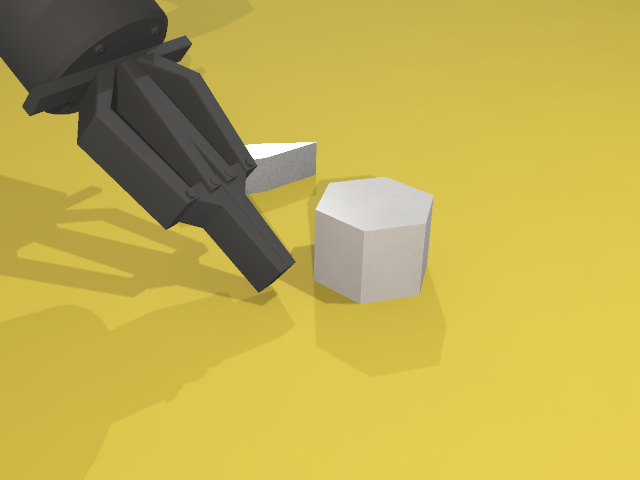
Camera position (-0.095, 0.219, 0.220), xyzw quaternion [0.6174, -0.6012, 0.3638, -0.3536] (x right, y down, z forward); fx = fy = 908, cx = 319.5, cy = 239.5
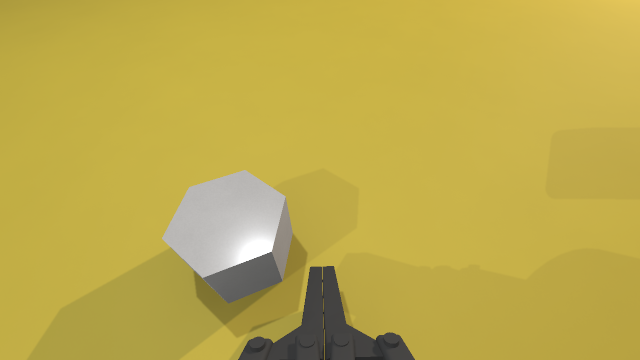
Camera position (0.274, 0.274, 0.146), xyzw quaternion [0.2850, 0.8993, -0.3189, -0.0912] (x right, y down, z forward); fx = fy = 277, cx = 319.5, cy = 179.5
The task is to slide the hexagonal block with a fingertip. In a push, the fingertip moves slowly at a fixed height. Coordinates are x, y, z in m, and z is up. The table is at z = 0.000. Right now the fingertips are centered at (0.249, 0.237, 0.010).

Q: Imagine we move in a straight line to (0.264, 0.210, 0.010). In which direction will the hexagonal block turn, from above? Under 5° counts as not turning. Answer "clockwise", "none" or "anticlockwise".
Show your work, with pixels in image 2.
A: The push goes from (322, 284) to (268, 257).
In image 2, it goes mostly left.
The center of mass is at (236, 235). Projected to the push's height, it's at (241, 242).
The push's line passes through the center of mass.
Pushing left, through the center of mass, slides it with almost no turn.
Answer: none

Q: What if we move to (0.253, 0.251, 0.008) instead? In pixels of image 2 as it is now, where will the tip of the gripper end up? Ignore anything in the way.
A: (333, 316)
